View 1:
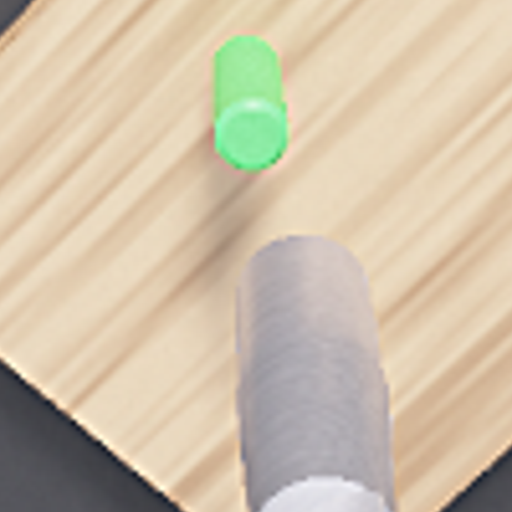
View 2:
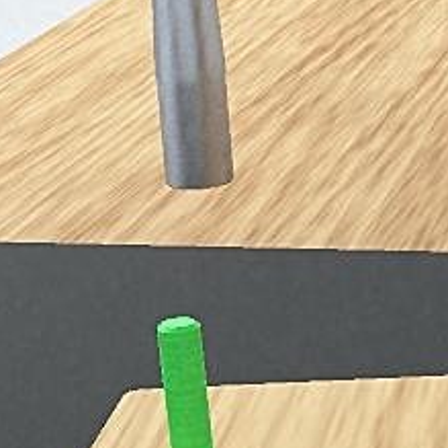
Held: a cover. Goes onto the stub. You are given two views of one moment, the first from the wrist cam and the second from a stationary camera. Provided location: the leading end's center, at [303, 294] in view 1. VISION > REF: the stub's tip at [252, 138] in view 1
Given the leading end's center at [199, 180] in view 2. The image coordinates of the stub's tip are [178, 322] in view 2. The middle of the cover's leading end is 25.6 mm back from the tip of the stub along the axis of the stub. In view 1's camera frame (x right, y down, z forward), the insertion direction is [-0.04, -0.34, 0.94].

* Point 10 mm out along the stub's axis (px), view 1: [255, 171]
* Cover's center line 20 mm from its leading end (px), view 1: [312, 405]
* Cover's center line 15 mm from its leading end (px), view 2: [192, 95]
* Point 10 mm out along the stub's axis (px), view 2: [172, 267]
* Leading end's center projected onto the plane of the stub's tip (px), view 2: [214, 323]
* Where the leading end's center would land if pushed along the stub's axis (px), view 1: [289, 195]

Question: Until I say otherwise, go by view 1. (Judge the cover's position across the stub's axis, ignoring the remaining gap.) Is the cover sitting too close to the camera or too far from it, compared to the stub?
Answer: Too far

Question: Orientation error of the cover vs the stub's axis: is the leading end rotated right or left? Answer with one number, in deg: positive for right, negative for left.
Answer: 1

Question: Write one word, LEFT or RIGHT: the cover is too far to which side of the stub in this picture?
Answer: RIGHT

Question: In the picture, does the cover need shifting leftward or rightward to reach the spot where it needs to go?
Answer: It needs shifting leftward.

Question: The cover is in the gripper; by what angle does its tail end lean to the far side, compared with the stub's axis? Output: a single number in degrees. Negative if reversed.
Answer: 3

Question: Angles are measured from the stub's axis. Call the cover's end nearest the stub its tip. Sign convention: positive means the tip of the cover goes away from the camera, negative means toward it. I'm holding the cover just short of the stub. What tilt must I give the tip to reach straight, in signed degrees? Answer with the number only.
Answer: 3

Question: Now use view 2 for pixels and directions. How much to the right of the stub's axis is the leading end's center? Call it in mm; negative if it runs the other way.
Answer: 6.4

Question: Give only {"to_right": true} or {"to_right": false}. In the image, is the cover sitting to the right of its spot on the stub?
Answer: {"to_right": true}

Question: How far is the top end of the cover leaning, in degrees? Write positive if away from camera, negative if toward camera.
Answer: -3°
